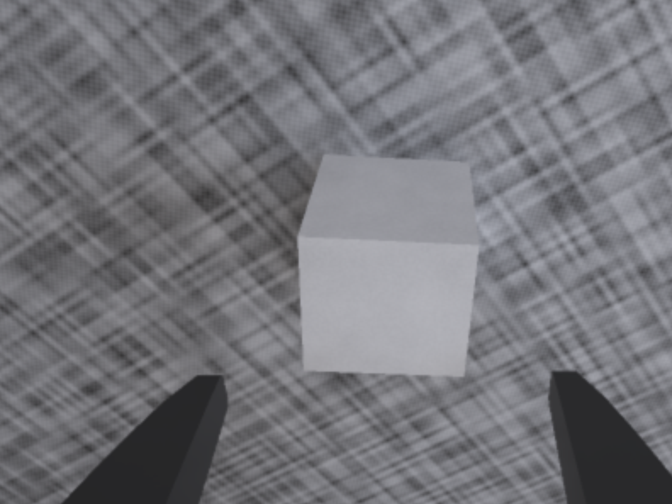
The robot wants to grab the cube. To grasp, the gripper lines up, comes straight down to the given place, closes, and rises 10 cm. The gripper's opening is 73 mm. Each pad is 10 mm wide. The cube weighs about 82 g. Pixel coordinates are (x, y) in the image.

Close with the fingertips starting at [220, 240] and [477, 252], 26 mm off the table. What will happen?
It's held firmly, and lifts cleanly.
